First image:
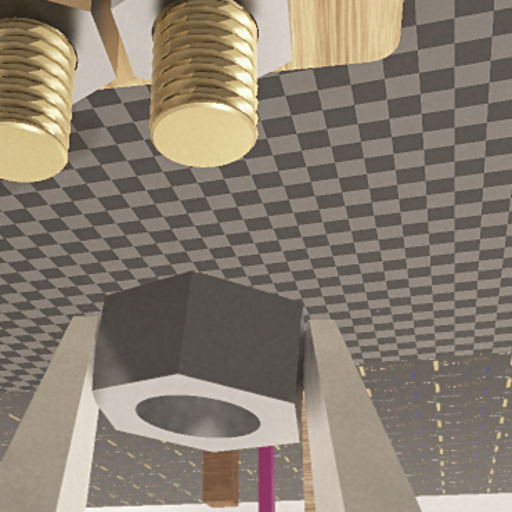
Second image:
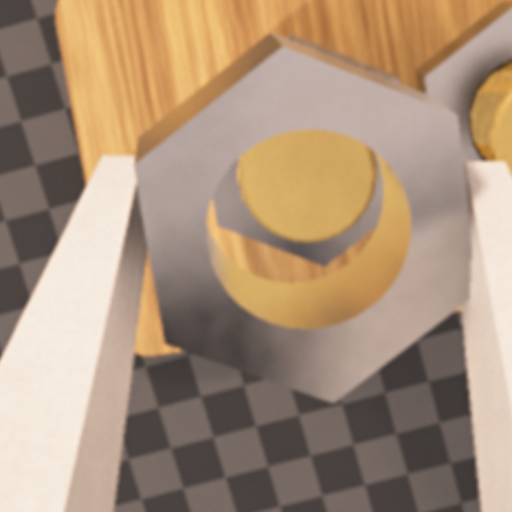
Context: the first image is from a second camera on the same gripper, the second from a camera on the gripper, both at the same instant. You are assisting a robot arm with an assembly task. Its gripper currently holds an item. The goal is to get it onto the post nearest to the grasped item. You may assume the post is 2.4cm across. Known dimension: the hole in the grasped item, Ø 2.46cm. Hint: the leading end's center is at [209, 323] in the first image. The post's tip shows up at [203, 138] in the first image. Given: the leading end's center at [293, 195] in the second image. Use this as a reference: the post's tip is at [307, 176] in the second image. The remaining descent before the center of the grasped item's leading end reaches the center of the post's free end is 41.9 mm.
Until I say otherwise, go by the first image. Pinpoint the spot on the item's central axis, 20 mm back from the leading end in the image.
[197, 416]

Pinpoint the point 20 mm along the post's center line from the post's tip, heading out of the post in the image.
[201, 219]

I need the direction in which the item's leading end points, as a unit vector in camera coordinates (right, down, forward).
[0.12, -0.92, 0.38]

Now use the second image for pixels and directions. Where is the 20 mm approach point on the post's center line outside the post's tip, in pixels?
[307, 195]

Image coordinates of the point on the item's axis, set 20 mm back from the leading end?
[309, 230]

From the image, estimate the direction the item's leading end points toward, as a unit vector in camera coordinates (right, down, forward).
[-0.09, -0.23, 0.97]

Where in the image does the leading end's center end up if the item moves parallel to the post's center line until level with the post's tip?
[296, 154]

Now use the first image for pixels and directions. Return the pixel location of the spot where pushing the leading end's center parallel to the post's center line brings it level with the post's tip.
[212, 148]

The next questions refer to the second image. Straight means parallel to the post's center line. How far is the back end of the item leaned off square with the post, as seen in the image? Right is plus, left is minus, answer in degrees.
6°

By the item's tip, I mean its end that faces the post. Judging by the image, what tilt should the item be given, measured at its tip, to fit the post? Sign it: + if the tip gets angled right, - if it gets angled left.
6°

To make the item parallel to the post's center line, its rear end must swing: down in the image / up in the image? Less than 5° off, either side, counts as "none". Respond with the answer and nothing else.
none

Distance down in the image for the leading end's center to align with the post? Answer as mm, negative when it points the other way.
3.7

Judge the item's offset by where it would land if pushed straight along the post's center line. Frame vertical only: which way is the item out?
Toward the top
